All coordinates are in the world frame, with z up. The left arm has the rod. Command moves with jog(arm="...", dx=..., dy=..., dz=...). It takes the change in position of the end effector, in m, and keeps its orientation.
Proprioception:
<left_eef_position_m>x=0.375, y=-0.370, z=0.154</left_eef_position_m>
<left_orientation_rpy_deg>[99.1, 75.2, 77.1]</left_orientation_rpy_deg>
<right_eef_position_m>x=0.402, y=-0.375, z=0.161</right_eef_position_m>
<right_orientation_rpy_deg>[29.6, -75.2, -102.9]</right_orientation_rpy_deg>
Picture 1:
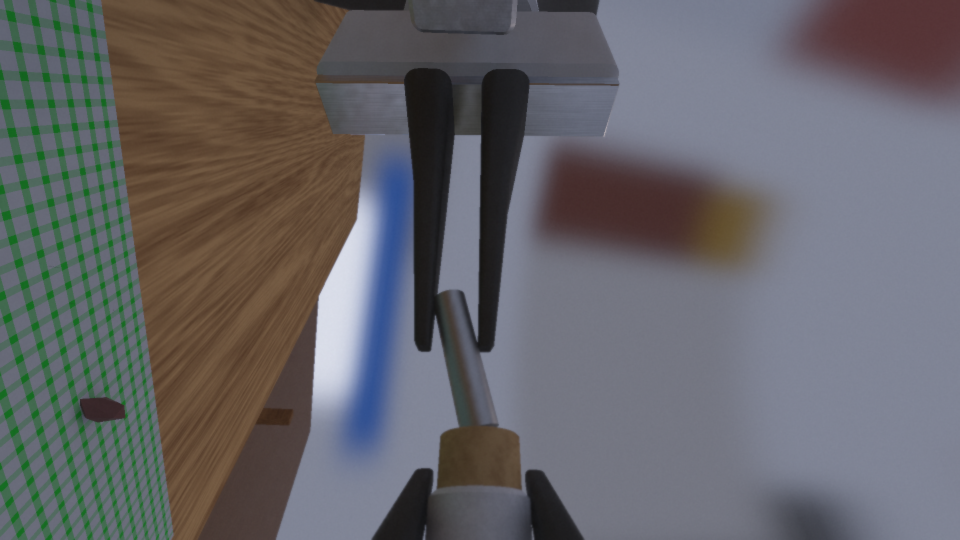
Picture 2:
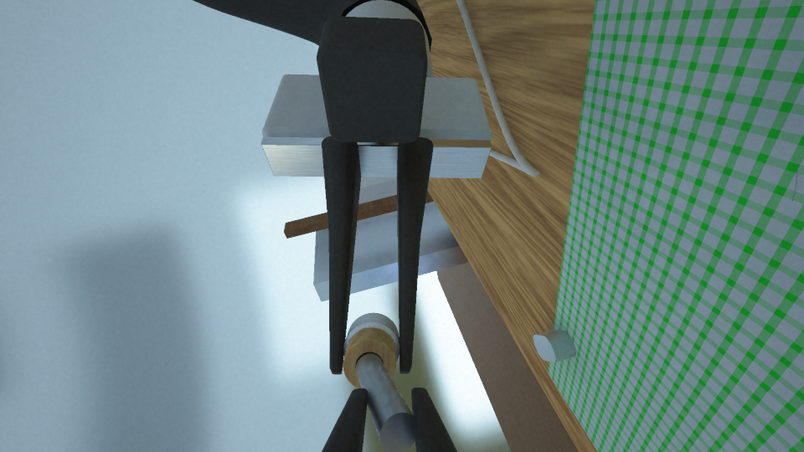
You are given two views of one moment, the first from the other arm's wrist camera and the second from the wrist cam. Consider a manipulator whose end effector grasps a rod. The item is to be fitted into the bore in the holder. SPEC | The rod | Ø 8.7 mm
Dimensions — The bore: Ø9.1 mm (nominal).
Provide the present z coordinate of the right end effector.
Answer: 0.161
